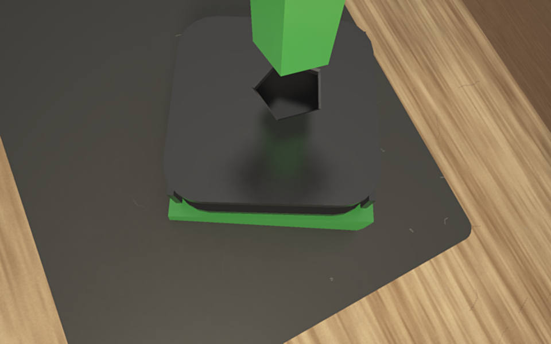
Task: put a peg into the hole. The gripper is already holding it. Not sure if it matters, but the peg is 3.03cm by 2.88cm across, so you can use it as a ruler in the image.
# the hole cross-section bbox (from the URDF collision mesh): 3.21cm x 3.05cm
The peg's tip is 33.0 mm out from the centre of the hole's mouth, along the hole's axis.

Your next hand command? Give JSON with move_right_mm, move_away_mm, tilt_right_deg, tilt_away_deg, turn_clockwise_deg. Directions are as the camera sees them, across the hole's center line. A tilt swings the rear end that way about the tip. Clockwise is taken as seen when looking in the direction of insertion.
{"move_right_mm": 0.0, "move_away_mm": -0.3, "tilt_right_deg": 0, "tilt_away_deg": 0, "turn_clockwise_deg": 0}

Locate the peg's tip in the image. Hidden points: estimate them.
(294, 42)

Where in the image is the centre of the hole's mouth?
(289, 87)

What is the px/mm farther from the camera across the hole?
1.9

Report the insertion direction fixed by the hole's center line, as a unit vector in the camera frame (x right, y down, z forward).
[-0.01, 0.30, 0.95]

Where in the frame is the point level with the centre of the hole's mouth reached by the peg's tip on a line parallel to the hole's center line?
(289, 87)

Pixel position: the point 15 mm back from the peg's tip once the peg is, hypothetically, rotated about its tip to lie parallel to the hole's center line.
(296, 14)

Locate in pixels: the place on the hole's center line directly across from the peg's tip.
(294, 43)
